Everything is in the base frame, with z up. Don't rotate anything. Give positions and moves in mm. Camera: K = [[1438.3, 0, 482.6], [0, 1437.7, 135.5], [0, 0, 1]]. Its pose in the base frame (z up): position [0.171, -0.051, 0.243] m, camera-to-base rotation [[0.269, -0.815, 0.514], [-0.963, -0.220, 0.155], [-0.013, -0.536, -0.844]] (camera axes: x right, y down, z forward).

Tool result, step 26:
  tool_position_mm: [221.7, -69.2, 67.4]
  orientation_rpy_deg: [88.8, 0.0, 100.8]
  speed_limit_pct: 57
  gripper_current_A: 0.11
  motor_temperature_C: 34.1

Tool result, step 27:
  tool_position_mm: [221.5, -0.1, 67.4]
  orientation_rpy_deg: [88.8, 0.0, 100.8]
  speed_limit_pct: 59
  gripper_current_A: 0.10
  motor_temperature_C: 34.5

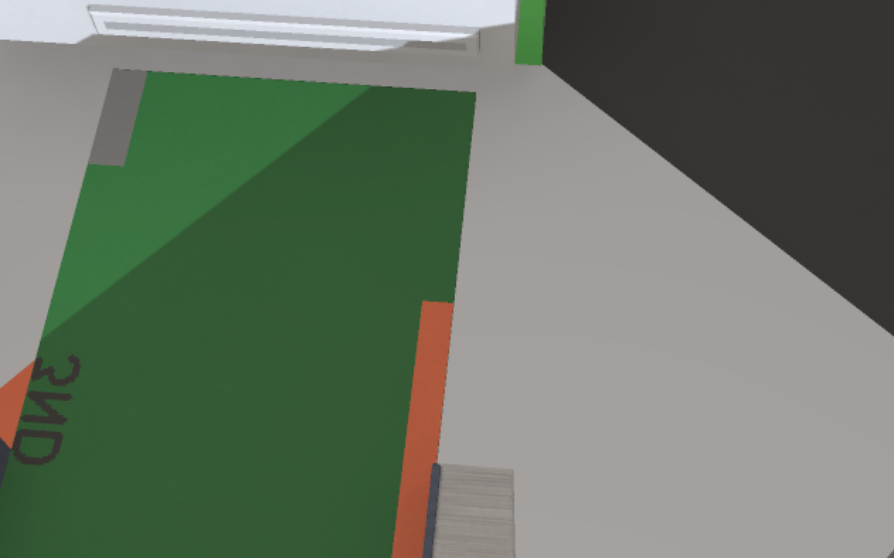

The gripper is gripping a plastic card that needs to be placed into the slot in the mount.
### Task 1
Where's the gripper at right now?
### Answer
[221.5, -0.1, 67.4]

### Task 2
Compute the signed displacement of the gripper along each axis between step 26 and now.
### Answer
[-0.2, 69.1, 0.0]

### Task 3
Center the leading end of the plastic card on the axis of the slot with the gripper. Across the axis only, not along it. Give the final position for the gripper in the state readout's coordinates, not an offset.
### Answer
[221.0, 2.5, 67.5]
